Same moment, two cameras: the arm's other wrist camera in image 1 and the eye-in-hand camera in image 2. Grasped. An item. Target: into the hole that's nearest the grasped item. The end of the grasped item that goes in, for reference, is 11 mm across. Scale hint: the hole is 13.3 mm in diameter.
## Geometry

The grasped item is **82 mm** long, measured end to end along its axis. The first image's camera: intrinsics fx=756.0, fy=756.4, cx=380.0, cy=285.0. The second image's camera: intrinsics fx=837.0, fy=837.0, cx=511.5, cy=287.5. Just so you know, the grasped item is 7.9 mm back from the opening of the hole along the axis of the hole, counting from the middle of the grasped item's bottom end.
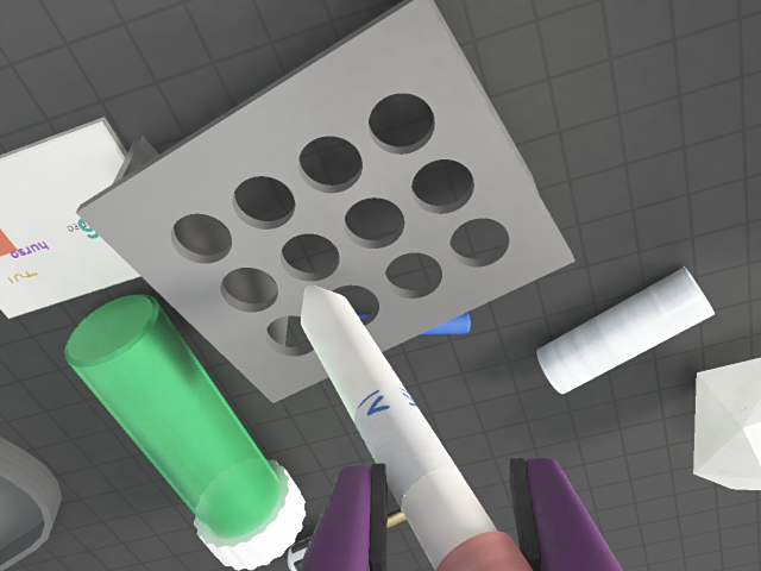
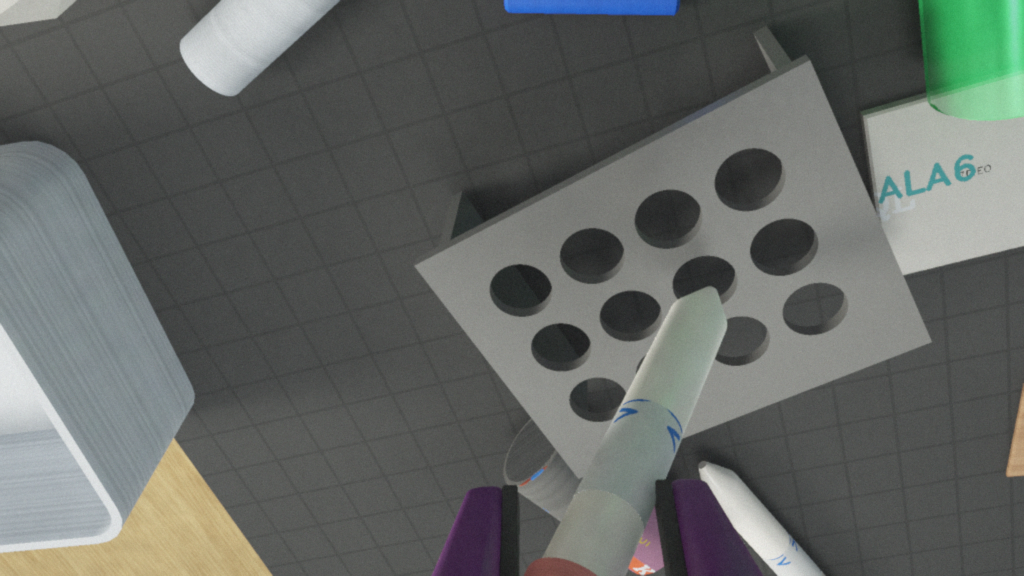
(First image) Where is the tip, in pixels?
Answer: (310, 289)

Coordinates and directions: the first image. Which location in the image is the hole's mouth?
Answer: (310, 258)

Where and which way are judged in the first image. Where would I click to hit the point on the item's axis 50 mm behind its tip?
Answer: (404, 447)

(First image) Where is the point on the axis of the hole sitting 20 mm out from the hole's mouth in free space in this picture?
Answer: (305, 315)

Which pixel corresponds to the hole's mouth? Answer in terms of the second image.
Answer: (704, 283)

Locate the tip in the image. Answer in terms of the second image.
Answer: (710, 292)

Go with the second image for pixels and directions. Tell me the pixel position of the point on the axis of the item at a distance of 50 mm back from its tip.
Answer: (630, 466)

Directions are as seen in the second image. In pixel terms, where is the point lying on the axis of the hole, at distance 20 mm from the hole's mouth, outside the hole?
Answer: (719, 340)

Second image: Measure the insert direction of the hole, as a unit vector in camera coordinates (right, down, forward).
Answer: [0.06, -0.54, 0.84]

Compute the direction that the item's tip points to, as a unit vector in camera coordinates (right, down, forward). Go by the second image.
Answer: [0.42, -0.53, 0.74]

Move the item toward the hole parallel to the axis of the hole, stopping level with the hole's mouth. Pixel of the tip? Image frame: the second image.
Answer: (705, 271)

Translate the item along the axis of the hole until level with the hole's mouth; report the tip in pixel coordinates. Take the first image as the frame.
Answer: (312, 268)

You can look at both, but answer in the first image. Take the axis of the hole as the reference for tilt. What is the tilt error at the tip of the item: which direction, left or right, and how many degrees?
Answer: Left, 21°

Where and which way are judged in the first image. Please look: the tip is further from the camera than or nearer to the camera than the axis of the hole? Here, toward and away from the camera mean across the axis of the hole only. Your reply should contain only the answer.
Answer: further

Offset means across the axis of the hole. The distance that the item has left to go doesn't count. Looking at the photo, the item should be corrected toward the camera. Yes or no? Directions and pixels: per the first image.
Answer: Yes

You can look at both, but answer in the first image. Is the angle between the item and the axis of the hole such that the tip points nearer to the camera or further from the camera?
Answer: further

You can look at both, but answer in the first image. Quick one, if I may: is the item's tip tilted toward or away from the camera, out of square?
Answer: Away
